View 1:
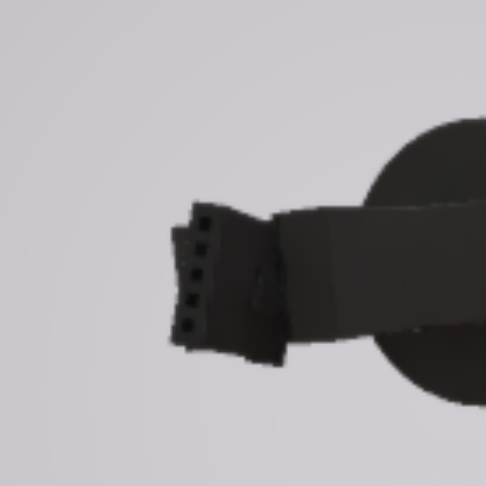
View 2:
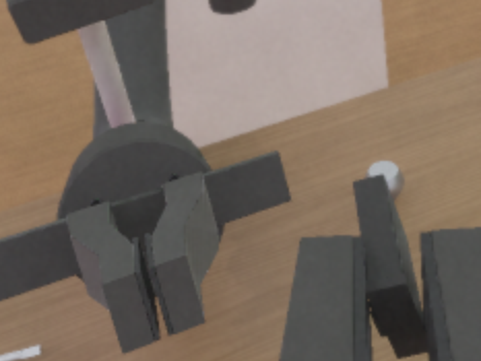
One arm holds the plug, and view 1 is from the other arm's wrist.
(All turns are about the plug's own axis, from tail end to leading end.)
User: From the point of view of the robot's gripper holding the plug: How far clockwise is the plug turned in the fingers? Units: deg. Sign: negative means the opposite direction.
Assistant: -11
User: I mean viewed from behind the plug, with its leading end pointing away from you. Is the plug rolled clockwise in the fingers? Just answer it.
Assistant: no
